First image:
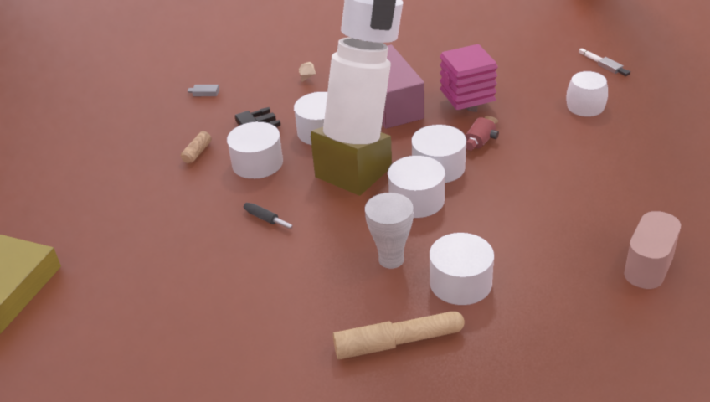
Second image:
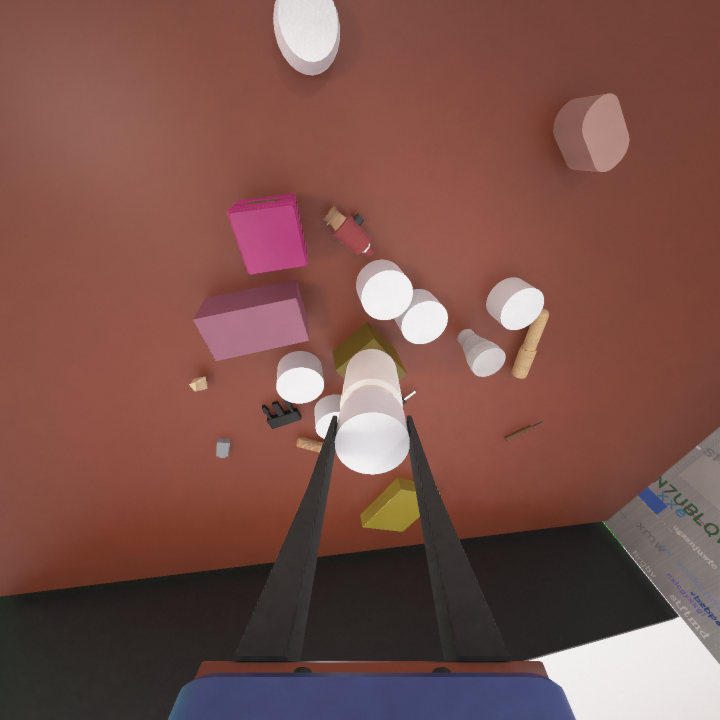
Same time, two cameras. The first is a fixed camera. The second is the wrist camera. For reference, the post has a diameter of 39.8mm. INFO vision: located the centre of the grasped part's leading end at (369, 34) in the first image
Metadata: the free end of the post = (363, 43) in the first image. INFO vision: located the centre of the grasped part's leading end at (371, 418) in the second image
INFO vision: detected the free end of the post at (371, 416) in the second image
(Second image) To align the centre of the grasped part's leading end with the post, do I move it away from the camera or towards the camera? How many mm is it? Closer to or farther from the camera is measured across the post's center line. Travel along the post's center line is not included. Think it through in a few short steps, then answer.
The second image: leading end at (371, 418), post at (371, 416)
The first image: leading end at (369, 34), post at (363, 43)
Let g be the gap along the axis, d the offset away from the second image's camera, and s the offset to the right in the second image
s ≈ 0.2 mm
In the second image it looks 1.4 mm out along the axis: 0.54 g + 0.84 d = 1.4
In the first image it looks 8.0 mm out along the axis: 0.97 g - 0.06 d - 0.24 s = 8.0
Solving: g = 8.1 mm, d = -3.5 mm
Final answer: Away, 3.5 mm

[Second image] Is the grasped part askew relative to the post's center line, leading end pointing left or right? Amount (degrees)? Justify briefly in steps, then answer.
Leading end at (371, 418)
20 mm back along its center line: (372, 436)
If it were straight, that would be at (371, 436)
The difference has a component of 0.5 px right
At about 1.6 px/mm, that's 0.5 / 1.6 = 0.3 mm
Its back end leans asin(0.3 / 20) = 1° that way, so its leading end points left
Final answer: Left, 1 degree

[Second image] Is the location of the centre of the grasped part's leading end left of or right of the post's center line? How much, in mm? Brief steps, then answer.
Leading end at (371, 418), post at (371, 416)
Gap along the axis ≈ 8.1 mm
Pushed straight on, it lands at (371, 412)
Its miss has a component of 0.2 px right
Scale that way ≈ 1.4 px/mm
Offset = 0.2 / 1.4 = 0.1 mm
Final answer: Right, 0.1 mm
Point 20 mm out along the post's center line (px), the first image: (366, 18)
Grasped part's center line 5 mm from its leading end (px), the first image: (370, 28)
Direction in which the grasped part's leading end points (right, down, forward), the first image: [-0.13, 0.89, 0.43]
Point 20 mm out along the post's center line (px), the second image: (371, 433)
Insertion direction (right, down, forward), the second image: [0.00, -0.38, 0.93]
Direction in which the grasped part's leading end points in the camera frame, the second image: [-0.02, -0.38, 0.93]
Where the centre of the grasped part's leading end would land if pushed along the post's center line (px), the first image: (367, 44)

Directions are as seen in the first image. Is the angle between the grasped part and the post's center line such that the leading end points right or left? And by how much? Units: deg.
0 degrees

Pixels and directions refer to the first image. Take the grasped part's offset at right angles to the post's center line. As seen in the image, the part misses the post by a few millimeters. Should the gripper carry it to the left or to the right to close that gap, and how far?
To the left, 3.4 mm

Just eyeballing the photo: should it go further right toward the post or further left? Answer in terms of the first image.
It should go further left.
